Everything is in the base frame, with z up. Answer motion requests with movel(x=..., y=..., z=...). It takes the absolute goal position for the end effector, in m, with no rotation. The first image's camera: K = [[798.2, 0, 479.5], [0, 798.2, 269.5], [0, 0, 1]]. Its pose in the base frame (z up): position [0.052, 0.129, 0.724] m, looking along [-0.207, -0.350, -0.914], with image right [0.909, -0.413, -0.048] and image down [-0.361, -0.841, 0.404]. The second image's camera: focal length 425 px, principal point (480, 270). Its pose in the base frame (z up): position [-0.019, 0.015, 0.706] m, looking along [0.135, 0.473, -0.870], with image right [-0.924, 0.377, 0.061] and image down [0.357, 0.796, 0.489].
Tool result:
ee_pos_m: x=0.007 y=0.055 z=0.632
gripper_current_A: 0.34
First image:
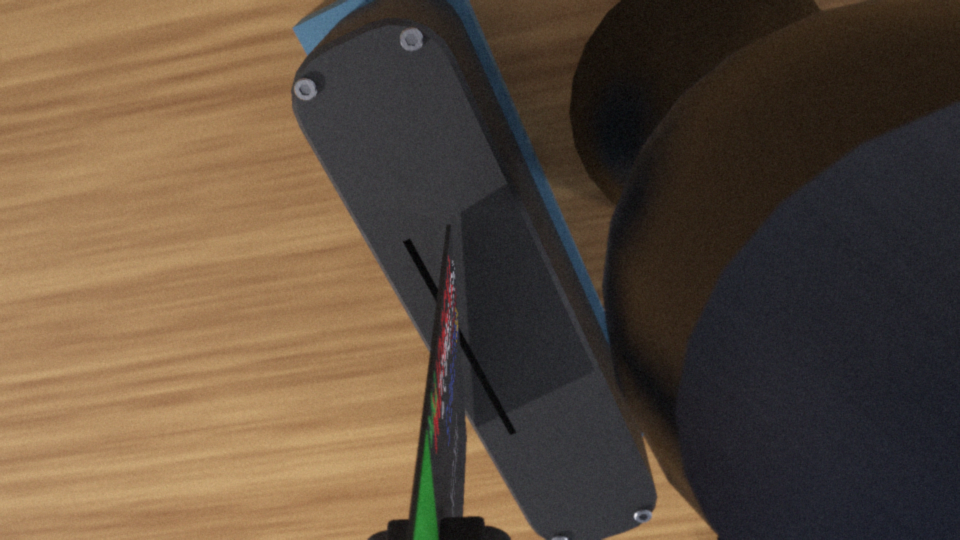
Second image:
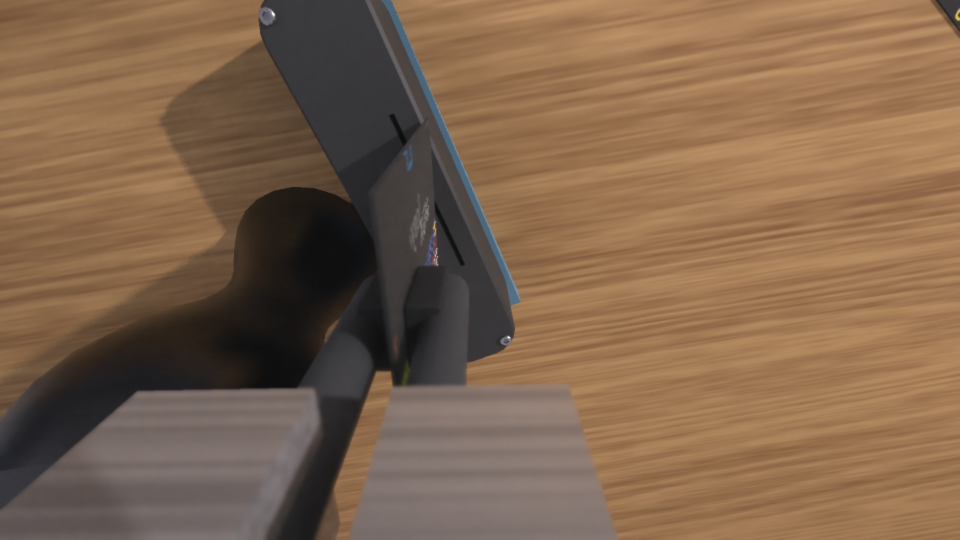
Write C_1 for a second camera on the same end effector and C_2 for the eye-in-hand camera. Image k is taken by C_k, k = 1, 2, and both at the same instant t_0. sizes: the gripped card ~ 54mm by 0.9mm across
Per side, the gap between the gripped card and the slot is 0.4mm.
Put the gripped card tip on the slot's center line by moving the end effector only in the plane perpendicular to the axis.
movel(x=0.007, y=0.052, z=0.632)
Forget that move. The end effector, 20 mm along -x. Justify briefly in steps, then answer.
Now at x=0.007 y=0.055 z=0.632
Move by x=-0.020 y=0.000 z=0.000
x: 0.007 - 0.020 = -0.013
y: 0.055 + 0.000 = 0.055
z: 0.632 + 0.000 = 0.632
Answer: movel(x=-0.013, y=0.055, z=0.632)
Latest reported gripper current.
0.34 A
